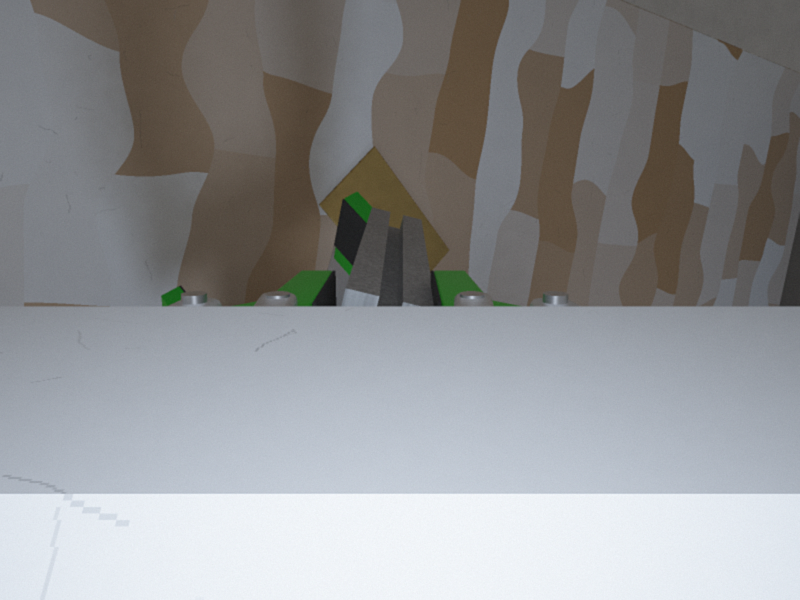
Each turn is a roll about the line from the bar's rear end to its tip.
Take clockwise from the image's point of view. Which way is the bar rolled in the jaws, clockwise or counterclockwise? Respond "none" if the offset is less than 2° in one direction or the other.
clockwise
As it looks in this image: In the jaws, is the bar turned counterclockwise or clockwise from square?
clockwise
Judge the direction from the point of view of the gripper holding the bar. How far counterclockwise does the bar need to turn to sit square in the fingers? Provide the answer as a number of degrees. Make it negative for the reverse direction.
14.1
